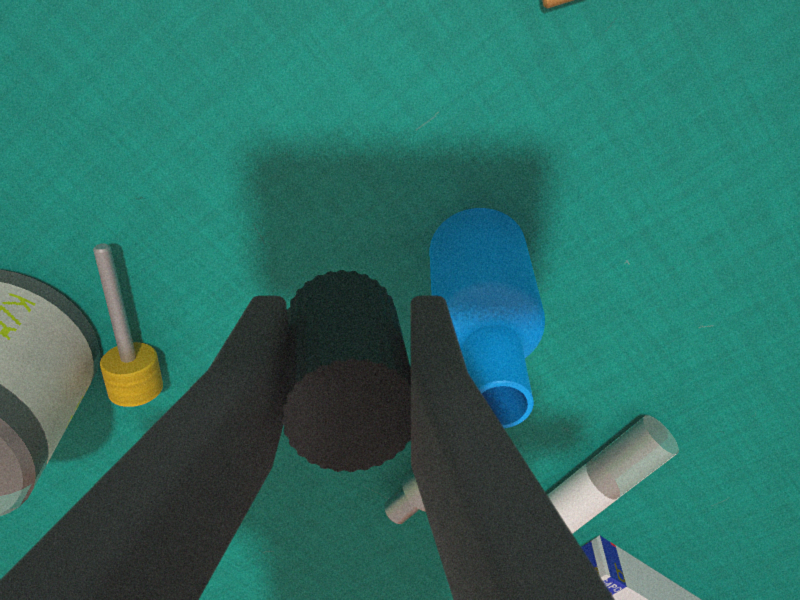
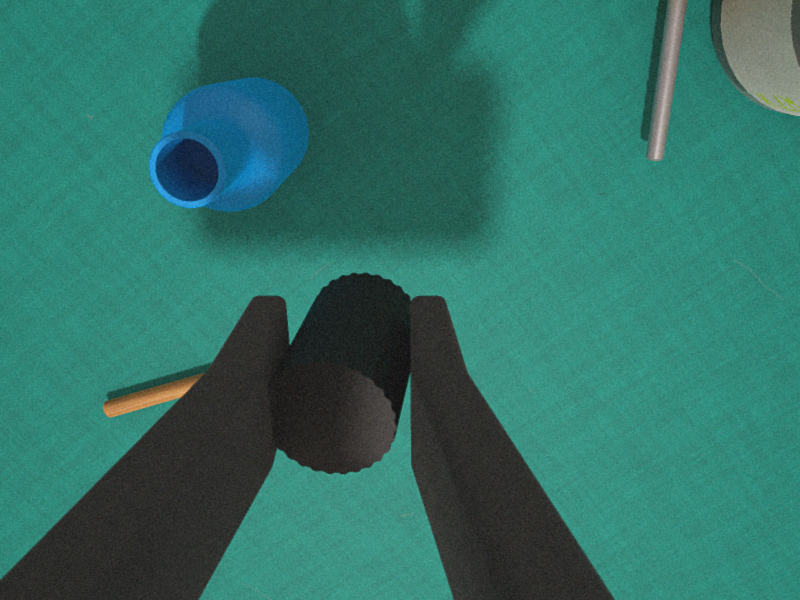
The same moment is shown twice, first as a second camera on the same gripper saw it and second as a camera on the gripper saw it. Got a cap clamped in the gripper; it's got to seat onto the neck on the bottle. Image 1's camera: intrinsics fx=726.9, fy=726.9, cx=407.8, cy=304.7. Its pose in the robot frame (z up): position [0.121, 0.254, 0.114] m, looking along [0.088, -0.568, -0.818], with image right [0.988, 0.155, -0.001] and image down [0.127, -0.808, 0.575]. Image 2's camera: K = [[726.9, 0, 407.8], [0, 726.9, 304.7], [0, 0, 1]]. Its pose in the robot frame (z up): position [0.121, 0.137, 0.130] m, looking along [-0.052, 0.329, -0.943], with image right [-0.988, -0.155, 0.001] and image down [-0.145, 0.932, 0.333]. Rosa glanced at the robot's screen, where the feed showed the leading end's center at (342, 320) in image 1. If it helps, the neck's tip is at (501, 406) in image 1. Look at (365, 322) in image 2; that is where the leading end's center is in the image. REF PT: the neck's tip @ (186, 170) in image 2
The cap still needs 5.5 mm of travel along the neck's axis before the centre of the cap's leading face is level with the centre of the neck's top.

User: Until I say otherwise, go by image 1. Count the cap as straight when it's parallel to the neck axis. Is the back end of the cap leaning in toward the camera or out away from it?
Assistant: toward
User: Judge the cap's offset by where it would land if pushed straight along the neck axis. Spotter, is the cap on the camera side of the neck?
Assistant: Yes
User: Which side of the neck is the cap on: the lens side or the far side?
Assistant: the lens side
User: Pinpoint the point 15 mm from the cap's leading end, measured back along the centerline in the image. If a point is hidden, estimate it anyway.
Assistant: (346, 367)
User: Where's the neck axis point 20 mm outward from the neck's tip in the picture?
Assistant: (513, 486)
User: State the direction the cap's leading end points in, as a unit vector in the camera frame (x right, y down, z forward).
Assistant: [-0.13, -0.45, 0.88]
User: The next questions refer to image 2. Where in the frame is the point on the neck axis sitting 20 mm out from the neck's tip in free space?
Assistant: (145, 193)
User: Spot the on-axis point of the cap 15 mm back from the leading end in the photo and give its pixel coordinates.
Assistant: (347, 369)
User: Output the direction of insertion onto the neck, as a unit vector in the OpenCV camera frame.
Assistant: [0.00, -0.33, 0.94]
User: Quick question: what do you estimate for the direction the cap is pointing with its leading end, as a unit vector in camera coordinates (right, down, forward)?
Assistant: [0.13, -0.45, 0.88]
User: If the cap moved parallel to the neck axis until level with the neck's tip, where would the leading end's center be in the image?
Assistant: (367, 311)
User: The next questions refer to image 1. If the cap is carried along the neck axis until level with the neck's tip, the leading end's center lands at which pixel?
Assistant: (344, 301)
